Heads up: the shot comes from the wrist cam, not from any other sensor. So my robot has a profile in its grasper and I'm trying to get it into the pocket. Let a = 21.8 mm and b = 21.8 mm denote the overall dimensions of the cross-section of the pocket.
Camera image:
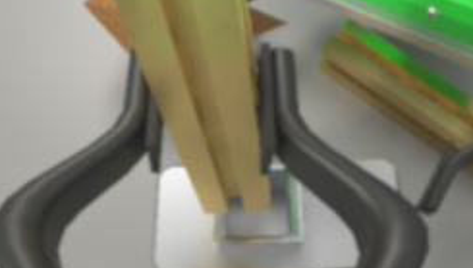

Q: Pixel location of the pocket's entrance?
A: (258, 203)
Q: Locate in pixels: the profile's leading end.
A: (237, 183)
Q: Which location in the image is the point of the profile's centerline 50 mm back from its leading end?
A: (216, 104)
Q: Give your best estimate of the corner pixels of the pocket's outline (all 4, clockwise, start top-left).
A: (225, 175), (290, 173), (293, 232), (225, 234)
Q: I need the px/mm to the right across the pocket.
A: 3.0
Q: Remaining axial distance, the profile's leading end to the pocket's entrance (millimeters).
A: 13.7 mm
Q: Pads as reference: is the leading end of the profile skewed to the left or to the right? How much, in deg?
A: Right, 8 deg
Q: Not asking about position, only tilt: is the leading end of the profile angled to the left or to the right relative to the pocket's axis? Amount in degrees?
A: Right, 5 deg
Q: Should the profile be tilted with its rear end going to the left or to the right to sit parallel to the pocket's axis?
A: Right
